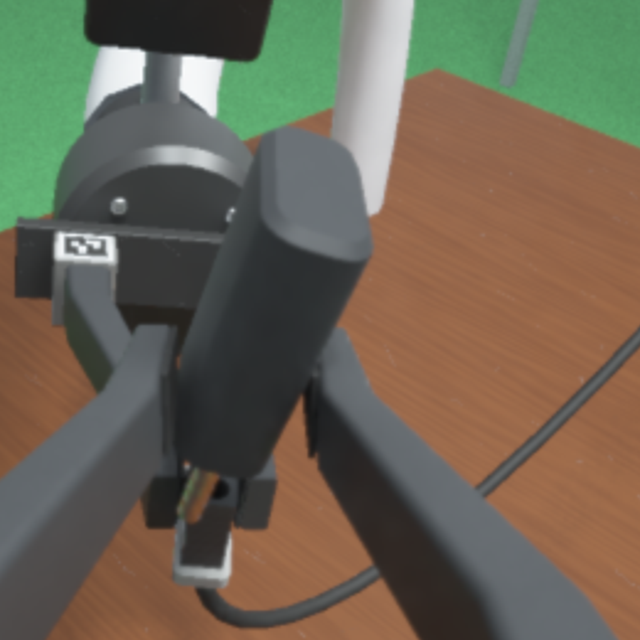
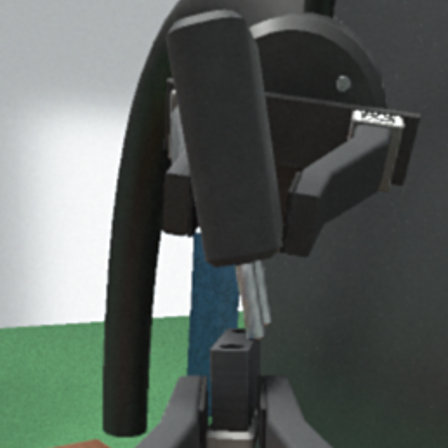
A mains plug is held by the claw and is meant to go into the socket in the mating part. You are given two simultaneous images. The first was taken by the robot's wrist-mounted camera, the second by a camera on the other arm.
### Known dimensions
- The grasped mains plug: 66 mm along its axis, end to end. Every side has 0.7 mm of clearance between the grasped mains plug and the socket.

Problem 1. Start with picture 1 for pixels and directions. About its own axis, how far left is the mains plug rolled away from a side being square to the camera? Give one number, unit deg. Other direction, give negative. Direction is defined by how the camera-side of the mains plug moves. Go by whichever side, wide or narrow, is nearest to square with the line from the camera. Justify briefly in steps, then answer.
Across its tip, its midline runs from [180, 474] to [201, 479]
Square to the camera, that would run from [180, 472] to [201, 481]
So it's rolled about 14° right
Answer: -14

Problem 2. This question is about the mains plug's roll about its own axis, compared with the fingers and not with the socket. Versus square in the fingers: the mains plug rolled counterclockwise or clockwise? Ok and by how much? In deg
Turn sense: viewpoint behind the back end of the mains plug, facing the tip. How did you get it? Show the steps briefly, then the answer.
Across its tip, its midline runs from [180, 474] to [201, 479]
Square in the fingers, that would run from [180, 474] to [201, 479]
So it's rolled about 0°
Answer: 0°

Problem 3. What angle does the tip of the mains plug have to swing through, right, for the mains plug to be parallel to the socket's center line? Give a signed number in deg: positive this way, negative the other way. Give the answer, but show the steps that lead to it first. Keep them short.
Tip at [190, 476]
50 mm back along its center line: [281, 265]
If it were straight, that would be at [227, 253]
The difference has a component of 55.9 px right
At about 6.47 px/mm, that's 55.9 / 6.47 = 8.6 mm
Its back end leans asin(8.6 / 50) = 10° that way, so its tip points left
Answer: 10

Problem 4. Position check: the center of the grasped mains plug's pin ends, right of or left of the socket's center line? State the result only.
left

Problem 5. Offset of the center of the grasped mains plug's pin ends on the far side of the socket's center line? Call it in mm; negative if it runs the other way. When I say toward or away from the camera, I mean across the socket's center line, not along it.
-8.1

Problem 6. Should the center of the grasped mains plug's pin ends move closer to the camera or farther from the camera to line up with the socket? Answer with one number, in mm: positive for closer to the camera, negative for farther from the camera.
-8.1
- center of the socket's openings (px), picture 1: [216, 452]
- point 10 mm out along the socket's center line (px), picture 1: [223, 415]
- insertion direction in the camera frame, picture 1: [-0.16, 0.75, 0.64]
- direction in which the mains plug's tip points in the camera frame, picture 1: [-0.33, 0.72, 0.61]
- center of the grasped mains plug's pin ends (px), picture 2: [260, 331]
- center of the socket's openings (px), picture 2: [237, 338]
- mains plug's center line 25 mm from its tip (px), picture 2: [244, 227]
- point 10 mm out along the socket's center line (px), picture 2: [237, 295]
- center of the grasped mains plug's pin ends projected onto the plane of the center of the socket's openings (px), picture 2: [260, 333]
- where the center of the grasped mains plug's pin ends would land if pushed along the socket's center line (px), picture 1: [190, 478]

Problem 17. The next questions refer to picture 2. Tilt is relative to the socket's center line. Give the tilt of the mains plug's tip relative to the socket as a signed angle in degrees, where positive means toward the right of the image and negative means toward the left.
+10°

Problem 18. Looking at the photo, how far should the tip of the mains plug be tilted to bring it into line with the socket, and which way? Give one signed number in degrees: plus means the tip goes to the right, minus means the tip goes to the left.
-10°
